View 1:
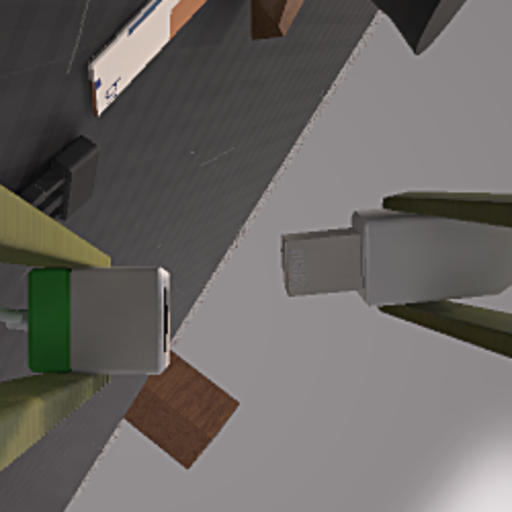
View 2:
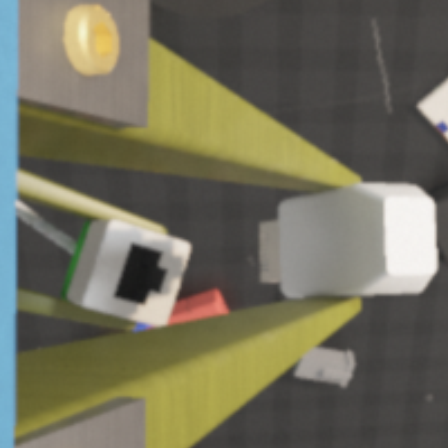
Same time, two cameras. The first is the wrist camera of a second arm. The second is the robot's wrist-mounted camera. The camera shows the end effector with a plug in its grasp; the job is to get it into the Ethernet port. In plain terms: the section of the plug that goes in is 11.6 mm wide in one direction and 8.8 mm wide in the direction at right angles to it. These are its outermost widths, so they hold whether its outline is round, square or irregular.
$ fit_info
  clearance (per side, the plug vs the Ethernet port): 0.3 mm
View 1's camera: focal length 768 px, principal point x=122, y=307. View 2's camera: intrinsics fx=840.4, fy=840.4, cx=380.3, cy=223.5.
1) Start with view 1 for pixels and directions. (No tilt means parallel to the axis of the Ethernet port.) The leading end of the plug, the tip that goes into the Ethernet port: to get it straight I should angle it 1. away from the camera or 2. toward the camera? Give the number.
1
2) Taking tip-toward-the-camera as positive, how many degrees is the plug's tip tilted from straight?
2 degrees
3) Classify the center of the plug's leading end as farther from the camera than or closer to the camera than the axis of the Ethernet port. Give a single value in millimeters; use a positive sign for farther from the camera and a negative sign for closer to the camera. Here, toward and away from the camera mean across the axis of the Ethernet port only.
+19
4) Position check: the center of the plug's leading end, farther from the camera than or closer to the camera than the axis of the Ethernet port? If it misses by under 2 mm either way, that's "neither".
farther
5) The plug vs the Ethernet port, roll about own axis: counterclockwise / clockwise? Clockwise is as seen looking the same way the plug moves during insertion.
counterclockwise
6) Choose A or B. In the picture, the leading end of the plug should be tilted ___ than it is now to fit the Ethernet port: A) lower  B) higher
B
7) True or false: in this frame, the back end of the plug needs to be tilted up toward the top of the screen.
False
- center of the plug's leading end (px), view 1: x=284, y=265
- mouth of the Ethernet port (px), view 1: x=165, y=319
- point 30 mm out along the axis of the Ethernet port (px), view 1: x=330, y=320
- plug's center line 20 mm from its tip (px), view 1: x=384, y=255
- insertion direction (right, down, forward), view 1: [-0.99, 0.00, 0.13]
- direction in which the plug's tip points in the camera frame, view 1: [-0.99, 0.09, 0.11]
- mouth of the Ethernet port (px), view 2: x=138, y=274
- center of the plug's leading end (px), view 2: x=274, y=252
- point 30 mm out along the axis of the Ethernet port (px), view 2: x=184, y=281
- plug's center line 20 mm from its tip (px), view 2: x=325, y=246
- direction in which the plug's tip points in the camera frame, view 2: [-0.56, 0.09, 0.82]
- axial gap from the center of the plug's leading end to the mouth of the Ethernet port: 23 mm
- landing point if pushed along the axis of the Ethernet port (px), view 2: x=231, y=250
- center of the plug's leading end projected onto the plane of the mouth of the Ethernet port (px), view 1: x=171, y=266
